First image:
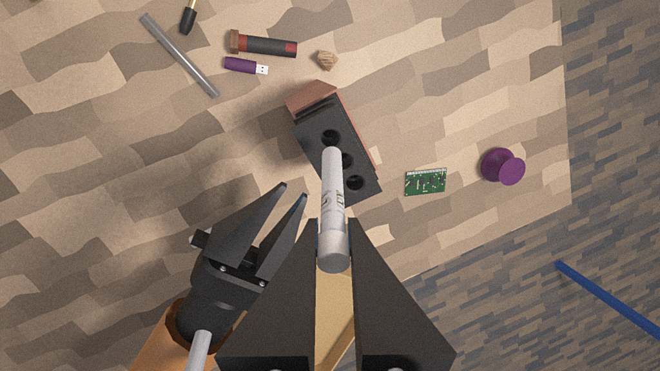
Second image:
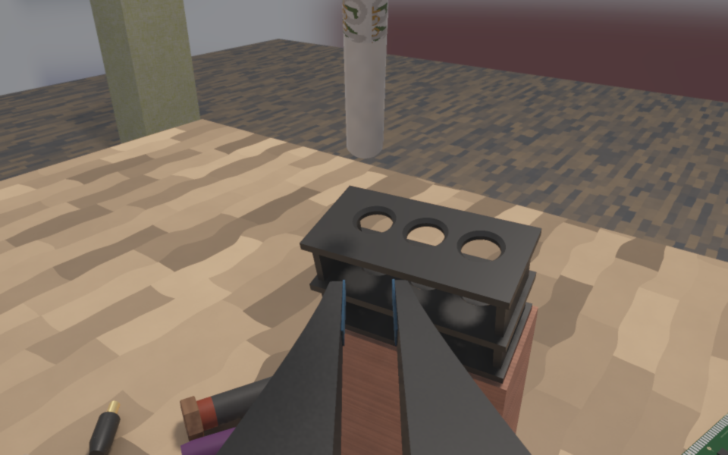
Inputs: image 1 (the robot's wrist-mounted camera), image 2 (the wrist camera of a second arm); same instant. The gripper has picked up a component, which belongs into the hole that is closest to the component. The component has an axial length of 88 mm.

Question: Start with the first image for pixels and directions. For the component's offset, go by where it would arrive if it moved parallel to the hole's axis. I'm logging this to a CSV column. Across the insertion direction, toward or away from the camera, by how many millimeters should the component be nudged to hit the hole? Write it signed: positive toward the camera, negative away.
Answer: -1.2

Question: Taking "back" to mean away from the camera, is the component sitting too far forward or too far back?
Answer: too far forward

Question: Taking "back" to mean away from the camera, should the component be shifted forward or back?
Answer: back

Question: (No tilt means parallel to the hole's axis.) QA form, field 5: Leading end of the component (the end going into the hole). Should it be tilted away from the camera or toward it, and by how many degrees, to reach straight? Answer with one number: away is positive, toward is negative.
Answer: 12°
